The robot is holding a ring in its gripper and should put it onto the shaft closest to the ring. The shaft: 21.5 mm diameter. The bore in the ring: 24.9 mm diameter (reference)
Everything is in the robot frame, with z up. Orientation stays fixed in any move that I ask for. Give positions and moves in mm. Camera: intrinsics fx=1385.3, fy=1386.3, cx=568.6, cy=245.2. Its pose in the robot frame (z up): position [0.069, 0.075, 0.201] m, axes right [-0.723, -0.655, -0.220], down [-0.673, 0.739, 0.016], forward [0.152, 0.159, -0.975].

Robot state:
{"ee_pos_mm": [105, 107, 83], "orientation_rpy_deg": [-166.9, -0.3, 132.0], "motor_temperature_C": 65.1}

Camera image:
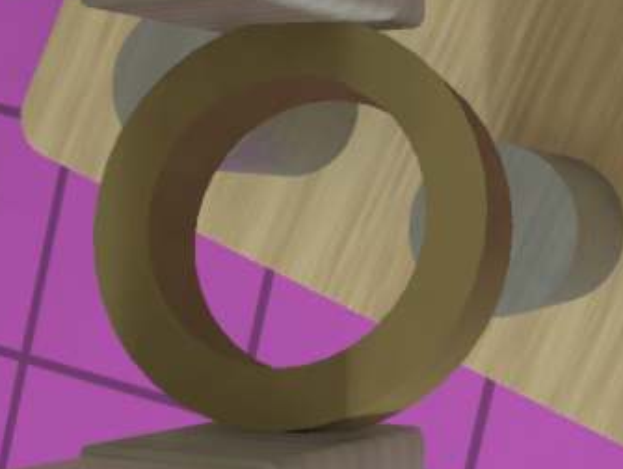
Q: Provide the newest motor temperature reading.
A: 65.1 C

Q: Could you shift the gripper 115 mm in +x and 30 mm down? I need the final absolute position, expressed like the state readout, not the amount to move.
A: [220, 107, 53]

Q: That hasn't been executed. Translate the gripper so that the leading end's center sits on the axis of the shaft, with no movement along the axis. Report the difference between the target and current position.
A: [-1, -2, 0]
